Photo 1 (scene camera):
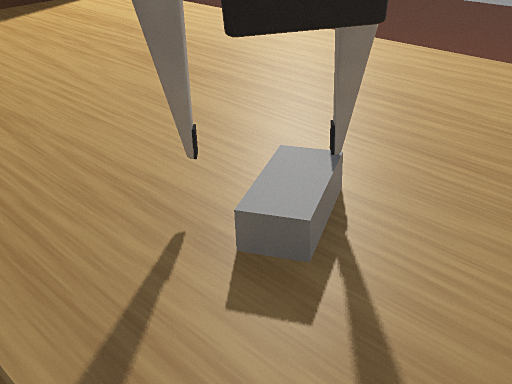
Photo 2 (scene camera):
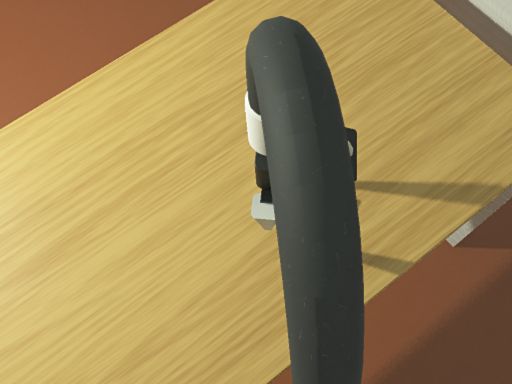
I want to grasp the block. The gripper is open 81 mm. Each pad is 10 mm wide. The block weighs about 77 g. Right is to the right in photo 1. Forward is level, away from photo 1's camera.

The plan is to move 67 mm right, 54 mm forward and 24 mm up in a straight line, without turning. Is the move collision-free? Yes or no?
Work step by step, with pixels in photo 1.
Path of the gripper's tip: (263, 153) to (362, 83)
Height above the table: 27 mm to 51 mm
Nothing is in the way.
Answer: Yes
